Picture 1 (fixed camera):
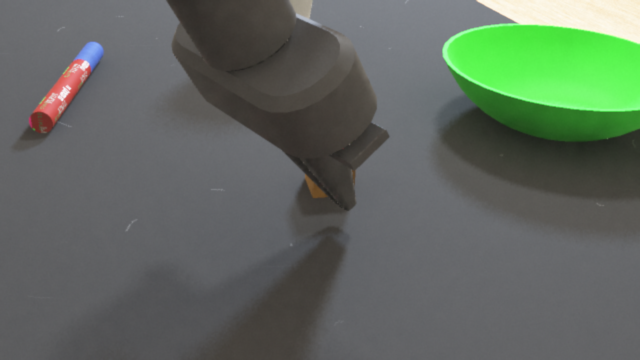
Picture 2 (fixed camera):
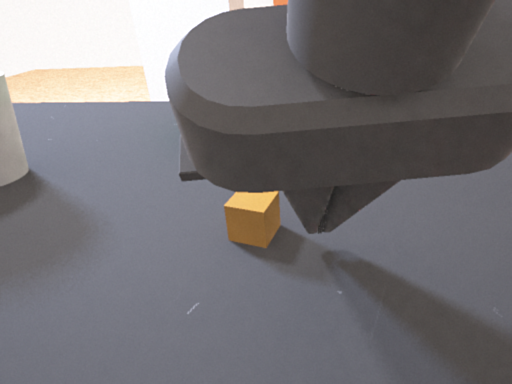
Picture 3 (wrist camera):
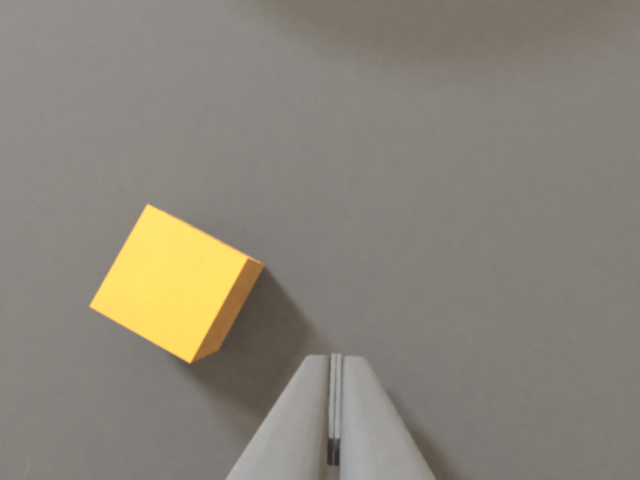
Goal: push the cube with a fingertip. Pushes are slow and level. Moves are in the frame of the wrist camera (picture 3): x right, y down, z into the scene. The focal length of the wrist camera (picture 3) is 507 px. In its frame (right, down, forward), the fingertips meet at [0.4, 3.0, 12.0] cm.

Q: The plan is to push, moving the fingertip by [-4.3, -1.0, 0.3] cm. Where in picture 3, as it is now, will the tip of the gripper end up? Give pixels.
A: [156, 323]

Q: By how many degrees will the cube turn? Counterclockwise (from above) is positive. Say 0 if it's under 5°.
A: -53

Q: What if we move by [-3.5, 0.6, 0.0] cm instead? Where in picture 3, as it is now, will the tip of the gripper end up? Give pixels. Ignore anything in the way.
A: [187, 390]

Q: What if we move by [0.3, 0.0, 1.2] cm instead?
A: [344, 354]

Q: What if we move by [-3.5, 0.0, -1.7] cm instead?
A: [165, 387]
